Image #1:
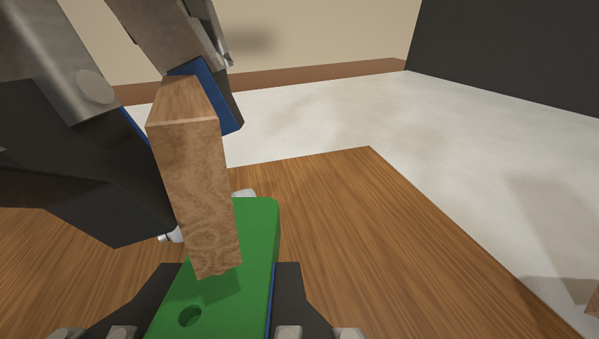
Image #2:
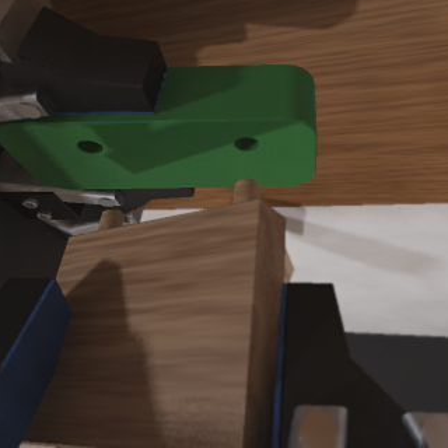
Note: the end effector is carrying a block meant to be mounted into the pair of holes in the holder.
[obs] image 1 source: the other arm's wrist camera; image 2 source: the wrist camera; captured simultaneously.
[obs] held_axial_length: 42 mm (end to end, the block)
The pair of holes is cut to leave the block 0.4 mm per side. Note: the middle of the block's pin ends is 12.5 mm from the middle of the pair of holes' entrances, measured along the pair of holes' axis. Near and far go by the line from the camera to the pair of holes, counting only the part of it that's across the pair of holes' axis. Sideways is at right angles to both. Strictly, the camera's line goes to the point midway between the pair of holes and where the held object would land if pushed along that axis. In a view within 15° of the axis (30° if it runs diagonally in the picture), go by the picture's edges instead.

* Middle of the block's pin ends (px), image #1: (212, 221)
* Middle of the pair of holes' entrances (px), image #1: (213, 256)
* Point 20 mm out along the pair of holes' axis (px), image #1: (199, 211)
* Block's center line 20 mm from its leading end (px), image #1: (199, 169)
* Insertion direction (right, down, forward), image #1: [0.03, 0.88, 0.48]
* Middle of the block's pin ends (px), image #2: (175, 198)
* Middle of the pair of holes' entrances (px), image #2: (168, 146)
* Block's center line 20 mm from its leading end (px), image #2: (156, 299)
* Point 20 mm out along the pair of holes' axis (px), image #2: (150, 230)
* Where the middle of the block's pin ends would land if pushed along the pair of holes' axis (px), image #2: (185, 148)
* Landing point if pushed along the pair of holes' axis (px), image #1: (219, 248)

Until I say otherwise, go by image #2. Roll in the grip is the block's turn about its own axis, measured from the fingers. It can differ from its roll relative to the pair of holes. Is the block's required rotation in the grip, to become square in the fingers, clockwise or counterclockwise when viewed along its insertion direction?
Clockwise

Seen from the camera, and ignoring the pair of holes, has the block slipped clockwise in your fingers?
No

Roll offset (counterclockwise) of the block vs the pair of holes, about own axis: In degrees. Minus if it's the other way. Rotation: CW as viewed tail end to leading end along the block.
26

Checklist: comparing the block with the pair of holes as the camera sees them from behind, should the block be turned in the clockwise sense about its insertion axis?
Yes

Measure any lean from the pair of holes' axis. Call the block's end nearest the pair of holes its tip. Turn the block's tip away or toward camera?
away

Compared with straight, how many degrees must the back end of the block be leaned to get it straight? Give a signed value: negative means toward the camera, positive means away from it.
-3°

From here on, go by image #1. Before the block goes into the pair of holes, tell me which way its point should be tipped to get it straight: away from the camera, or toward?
Toward
